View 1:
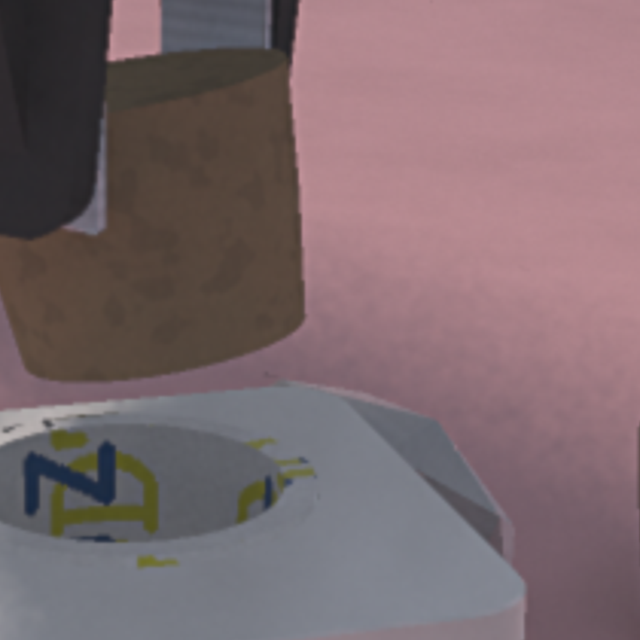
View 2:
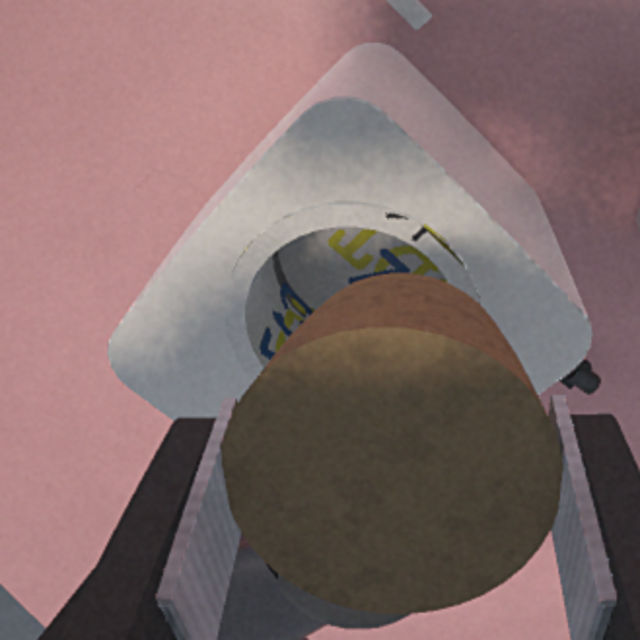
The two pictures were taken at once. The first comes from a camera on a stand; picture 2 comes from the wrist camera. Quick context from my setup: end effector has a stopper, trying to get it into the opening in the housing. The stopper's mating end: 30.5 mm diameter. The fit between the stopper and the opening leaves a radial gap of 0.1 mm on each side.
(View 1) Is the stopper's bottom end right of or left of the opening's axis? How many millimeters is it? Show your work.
Leading end at (165, 338), opening at (124, 480)
Gap along the axis ≈ 12.0 mm
Pushed straight in, it lands at (164, 455)
Its miss has a component of 39.3 px right
Scale that way ≈ 10.41 px/mm
Offset = 39.3 / 10.41 = 3.8 mm
Answer: 3.8 mm right

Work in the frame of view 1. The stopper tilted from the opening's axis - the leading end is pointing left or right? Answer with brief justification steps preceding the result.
Leading end at (165, 338)
20 mm back along its center line: (127, 137)
If it were straight, that would be at (166, 137)
The difference has a component of 39.0 px left
At about 10.66 px/mm, that's 39.0 / 10.66 = 3.7 mm
Its back end leans asin(3.7 / 20) = 11° that way, so its leading end points right
Answer: Right

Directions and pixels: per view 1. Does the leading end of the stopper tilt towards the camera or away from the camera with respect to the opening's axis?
Towards

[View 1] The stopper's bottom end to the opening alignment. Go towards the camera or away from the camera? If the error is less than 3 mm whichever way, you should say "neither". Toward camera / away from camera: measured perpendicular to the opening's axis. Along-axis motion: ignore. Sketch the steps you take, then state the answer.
View 1: leading end at (165, 338), opening at (124, 480)
View 2: leading end at (402, 378), opening at (351, 326)
Let g be the gap along the axis, d the offset away from view 1's camera, and s the offset to the right in view 1
s ≈ 3.8 mm
In view 1 it looks 13.6 mm out along the axis: 0.93 g + 0.37 d = 13.6
In view 2 it looks 7.4 mm across the axis (right is positive): 0.76 d + 0.65 s = 7.4
Solving: g = 12.0 mm, d = 6.5 mm
Answer: Towards

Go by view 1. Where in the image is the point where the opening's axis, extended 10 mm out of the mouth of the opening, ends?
(125, 381)

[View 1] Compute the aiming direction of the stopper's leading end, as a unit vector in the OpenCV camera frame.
[0.15, 0.96, 0.25]

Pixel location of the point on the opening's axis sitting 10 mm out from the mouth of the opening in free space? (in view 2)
(344, 367)

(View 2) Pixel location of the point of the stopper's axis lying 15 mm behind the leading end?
(395, 437)

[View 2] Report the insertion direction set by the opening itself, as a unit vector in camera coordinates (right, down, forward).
[-0.03, -0.54, 0.84]

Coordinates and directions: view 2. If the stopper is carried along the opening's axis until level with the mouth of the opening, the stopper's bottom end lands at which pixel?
(404, 327)

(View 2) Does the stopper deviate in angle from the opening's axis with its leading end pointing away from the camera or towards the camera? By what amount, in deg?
11° away

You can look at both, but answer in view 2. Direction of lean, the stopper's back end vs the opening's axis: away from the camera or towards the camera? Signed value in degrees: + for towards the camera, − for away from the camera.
+11
